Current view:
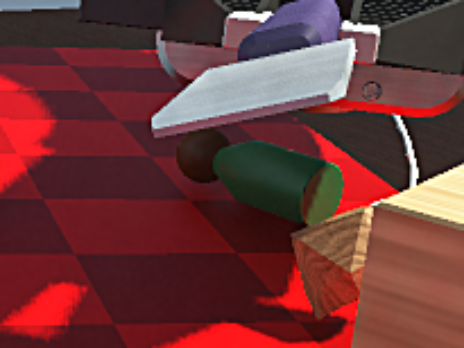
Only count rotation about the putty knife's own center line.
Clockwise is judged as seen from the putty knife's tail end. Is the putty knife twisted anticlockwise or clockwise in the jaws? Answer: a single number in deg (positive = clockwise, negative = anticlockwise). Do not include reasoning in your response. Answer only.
19
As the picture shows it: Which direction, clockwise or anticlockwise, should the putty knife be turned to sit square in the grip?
clockwise
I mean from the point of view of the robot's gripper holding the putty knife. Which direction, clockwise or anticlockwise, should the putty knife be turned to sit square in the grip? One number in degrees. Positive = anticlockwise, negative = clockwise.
19
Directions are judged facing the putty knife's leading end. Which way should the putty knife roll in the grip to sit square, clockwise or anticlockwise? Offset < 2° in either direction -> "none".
clockwise
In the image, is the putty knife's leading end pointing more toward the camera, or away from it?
toward
